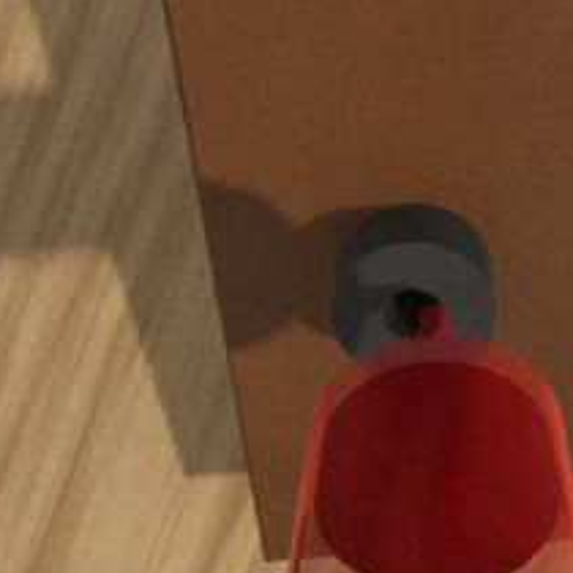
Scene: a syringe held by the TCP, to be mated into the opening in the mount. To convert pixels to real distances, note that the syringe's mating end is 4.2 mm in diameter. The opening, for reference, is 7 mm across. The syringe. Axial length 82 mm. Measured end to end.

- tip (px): (435, 317)
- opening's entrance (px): (414, 315)
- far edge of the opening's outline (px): (414, 340)
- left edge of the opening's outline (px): (384, 315)
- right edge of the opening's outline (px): (444, 315)
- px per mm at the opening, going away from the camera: 7.3
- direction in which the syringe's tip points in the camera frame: [-0.05, -0.44, 0.90]
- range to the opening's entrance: 12.6 cm
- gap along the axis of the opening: 5.1 mm
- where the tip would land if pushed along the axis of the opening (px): (434, 293)
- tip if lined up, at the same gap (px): (413, 339)
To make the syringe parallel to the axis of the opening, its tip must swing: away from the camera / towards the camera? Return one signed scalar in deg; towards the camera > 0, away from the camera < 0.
0.0
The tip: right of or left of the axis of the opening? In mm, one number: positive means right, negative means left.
2.4
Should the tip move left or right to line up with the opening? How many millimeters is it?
2.4 mm left
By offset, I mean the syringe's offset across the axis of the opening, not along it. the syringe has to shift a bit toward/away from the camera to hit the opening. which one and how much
away, 2.9 mm
